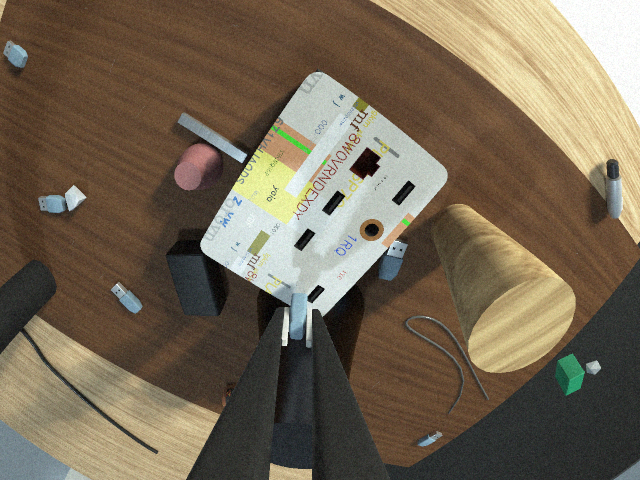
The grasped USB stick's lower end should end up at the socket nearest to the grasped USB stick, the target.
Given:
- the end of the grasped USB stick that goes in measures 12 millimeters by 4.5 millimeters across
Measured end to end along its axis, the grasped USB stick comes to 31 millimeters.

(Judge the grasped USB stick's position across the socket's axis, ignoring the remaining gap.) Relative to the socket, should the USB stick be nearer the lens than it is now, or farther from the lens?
Farther
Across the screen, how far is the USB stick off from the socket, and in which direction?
7.6 mm to the left
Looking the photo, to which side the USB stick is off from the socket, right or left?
Left
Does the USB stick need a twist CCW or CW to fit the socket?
It needs a 32° twist CW.
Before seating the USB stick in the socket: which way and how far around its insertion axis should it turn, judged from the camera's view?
clockwise 32°
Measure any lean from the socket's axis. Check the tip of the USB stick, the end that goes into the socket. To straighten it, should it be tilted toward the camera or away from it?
Toward the camera
